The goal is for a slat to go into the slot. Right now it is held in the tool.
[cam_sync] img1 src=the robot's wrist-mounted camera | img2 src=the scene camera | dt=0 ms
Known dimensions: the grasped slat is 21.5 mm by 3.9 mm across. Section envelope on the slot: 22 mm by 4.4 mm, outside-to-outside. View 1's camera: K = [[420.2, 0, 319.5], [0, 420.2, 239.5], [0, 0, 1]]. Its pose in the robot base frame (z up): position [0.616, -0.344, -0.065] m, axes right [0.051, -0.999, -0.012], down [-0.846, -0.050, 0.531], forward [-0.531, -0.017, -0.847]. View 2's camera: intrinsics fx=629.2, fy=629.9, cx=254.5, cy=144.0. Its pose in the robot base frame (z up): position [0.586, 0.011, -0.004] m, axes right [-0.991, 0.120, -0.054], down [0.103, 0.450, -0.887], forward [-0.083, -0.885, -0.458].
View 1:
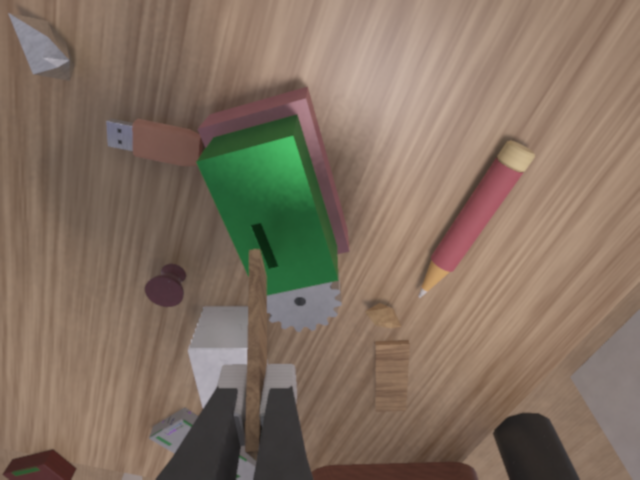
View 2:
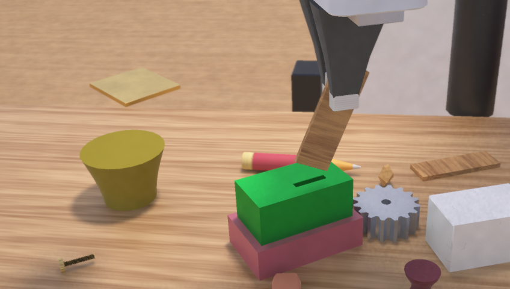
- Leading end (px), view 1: (258, 264)
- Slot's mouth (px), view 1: (264, 247)
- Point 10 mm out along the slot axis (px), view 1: (261, 261)
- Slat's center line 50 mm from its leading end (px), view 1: (257, 399)
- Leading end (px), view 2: (310, 165)
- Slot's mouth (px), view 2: (310, 180)
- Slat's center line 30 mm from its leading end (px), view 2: (329, 122)
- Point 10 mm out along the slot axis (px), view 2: (309, 167)
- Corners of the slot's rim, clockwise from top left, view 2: (292, 183), (323, 174), (326, 177), (296, 187)
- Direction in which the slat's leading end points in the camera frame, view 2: [-0.35, 0.89, 0.29]
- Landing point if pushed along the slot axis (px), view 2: (311, 181)
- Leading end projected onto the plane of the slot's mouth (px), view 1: (262, 247)
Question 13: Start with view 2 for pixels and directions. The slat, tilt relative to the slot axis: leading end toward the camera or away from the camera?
Toward
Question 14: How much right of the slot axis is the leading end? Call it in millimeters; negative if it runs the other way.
+0.7
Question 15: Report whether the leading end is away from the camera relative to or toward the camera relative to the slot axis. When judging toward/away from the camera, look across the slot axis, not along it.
Toward
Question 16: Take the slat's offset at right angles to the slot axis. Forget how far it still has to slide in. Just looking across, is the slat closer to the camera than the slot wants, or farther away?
closer
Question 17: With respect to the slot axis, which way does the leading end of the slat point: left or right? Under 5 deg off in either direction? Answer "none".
Left
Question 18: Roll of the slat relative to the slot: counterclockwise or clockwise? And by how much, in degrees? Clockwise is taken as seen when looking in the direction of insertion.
Clockwise, 14 deg
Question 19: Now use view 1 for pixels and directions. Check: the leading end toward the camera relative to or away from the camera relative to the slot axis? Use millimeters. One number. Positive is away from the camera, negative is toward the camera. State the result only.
+0.7
